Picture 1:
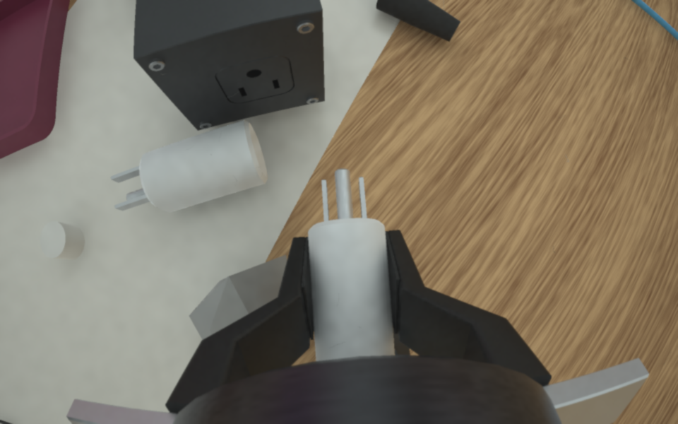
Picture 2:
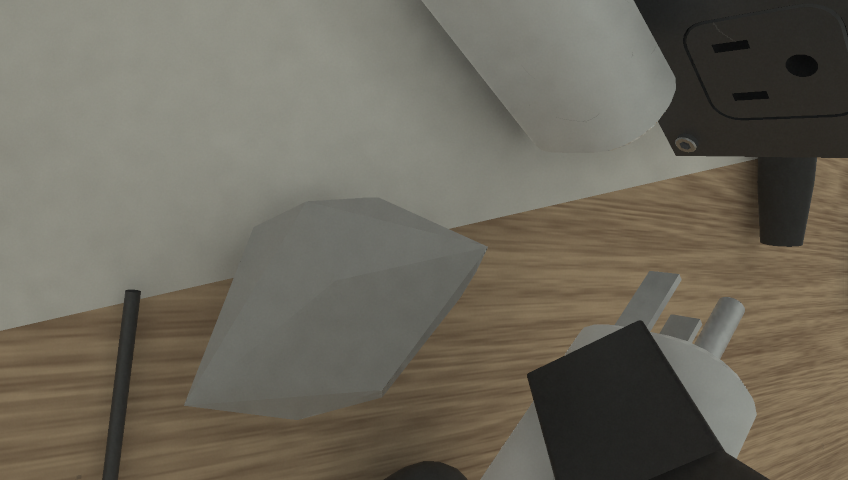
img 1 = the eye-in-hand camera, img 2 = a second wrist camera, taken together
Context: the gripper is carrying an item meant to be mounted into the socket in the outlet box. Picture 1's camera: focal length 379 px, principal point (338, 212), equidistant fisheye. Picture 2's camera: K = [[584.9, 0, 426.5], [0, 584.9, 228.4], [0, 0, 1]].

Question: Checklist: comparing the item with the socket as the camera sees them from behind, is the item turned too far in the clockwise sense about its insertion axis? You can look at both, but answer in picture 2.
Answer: No
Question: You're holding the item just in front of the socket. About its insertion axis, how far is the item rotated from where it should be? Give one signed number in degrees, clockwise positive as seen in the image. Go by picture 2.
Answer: -2°
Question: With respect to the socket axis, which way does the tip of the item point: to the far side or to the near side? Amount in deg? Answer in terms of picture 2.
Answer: 9 degrees to the far side
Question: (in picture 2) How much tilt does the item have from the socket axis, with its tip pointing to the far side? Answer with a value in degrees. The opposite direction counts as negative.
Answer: +9
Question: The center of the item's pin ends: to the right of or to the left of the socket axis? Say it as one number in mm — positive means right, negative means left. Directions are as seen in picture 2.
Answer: +9.4
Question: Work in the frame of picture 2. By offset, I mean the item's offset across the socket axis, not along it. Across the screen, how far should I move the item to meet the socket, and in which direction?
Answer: 9.4 mm to the left
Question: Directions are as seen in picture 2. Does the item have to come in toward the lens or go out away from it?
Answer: in
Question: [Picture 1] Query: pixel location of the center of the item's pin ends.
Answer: (342, 176)
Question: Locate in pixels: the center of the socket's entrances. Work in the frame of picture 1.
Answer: (256, 81)
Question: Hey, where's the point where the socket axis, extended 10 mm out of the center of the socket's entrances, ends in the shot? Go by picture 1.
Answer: (261, 105)
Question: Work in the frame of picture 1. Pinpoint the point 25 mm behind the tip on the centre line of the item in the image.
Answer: (347, 250)
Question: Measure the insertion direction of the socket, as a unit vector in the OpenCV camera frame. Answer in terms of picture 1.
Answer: [-0.22, -0.96, 0.14]
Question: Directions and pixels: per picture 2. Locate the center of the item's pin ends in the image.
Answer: (701, 299)
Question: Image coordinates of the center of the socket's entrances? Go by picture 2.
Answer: (767, 69)
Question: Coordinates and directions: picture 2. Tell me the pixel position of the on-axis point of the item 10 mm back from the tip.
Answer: (679, 338)
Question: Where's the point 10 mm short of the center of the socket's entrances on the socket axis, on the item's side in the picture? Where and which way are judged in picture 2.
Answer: (746, 105)
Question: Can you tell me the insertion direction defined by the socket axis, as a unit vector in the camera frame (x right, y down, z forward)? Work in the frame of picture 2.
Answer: [0.57, -0.77, 0.30]
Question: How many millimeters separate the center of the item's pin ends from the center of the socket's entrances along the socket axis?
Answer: 40.0 mm
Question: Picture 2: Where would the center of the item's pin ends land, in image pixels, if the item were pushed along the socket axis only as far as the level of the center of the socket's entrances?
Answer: (780, 150)
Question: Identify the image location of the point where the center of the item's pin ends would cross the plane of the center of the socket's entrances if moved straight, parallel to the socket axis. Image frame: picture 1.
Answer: (317, 73)
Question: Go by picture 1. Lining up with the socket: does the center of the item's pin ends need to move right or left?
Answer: left
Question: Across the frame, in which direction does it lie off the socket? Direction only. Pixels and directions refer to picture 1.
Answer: right
